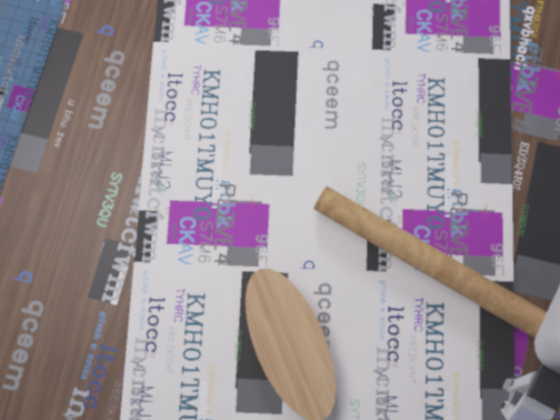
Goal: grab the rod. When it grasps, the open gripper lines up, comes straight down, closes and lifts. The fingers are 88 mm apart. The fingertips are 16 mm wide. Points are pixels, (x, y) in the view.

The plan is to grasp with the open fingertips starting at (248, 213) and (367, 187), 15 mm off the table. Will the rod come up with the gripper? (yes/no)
no
